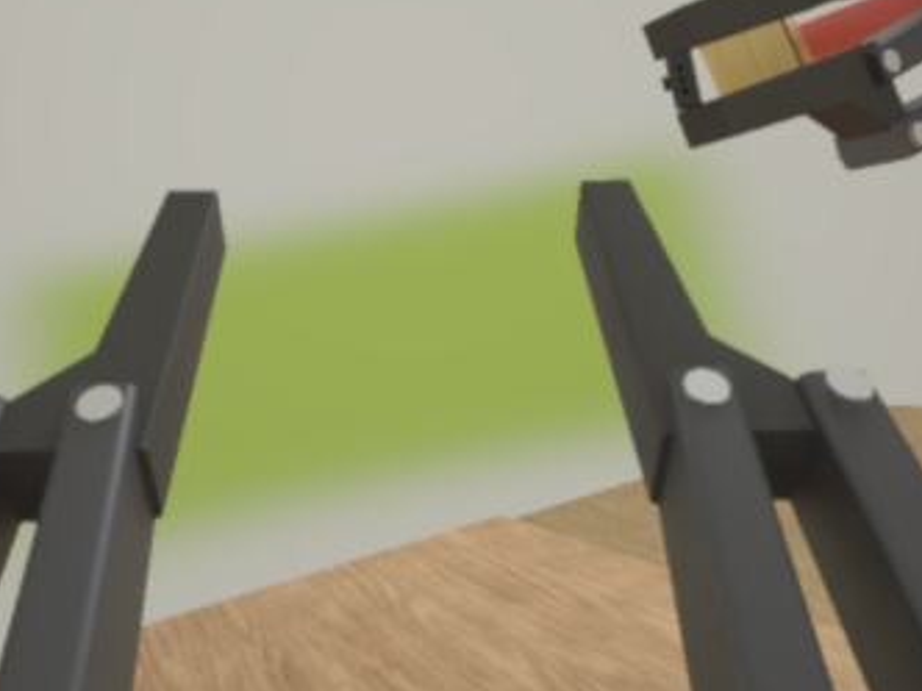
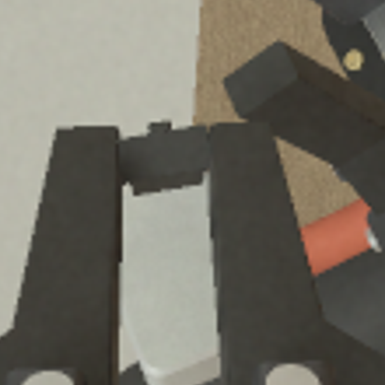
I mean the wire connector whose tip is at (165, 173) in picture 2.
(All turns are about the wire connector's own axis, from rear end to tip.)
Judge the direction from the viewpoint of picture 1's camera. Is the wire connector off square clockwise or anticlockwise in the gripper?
clockwise
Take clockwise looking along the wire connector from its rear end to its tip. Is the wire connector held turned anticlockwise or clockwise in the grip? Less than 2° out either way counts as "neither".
anticlockwise
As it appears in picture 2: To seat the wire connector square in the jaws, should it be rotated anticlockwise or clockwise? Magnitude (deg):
clockwise, 9°
